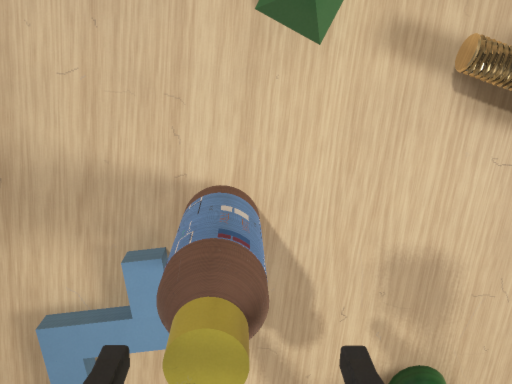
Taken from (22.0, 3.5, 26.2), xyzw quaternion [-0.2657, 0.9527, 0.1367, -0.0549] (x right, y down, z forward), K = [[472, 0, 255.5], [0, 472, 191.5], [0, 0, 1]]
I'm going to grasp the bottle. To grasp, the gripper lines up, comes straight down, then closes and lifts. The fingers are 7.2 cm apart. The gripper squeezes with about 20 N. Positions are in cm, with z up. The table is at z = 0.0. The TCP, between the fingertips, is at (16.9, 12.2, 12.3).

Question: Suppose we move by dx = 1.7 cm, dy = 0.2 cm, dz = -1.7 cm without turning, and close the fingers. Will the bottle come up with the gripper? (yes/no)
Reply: yes

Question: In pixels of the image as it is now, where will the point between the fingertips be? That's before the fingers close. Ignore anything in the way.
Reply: (193, 312)

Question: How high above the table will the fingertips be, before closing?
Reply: 10.6 cm

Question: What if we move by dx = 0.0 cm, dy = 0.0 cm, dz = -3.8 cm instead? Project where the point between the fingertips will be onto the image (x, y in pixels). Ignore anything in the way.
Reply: (236, 300)

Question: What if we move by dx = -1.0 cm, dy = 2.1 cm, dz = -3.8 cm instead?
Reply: (231, 346)

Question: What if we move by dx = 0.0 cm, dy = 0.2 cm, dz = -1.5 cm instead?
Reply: (233, 334)

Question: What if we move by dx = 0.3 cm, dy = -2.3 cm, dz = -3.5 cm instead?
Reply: (259, 256)

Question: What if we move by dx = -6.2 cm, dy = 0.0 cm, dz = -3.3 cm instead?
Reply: (359, 371)
